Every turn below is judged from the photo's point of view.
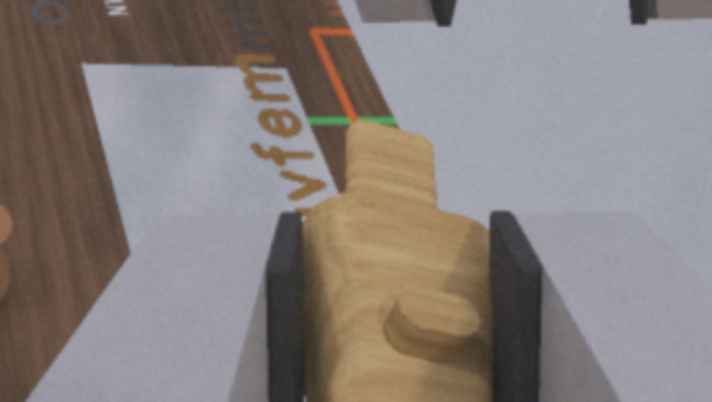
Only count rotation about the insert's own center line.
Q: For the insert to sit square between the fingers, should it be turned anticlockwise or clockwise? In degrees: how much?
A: anticlockwise, 20 degrees

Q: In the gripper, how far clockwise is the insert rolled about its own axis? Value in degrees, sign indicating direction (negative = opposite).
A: 20
